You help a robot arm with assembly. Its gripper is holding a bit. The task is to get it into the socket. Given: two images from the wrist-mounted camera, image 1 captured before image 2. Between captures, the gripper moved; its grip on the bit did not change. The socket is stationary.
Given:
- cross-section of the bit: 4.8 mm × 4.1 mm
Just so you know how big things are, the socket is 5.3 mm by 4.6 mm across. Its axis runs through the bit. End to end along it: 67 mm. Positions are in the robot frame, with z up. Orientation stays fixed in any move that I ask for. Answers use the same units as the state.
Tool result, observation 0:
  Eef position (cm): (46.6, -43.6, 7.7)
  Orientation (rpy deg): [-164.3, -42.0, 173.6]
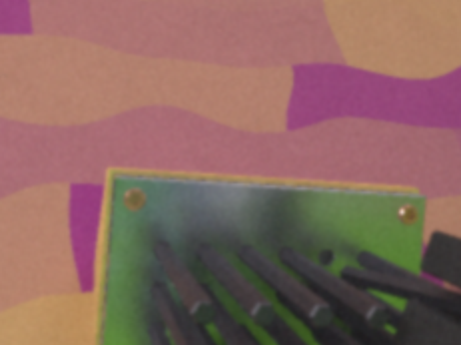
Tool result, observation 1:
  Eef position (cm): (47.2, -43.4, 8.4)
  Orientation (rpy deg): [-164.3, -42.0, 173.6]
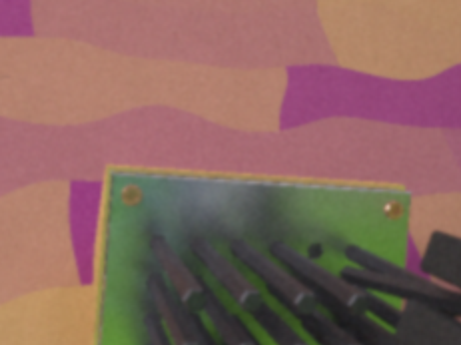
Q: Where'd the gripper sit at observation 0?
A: (46.6, -43.6, 7.7)
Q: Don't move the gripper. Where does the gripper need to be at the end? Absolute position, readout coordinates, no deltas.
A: (47.2, -43.4, 8.4)
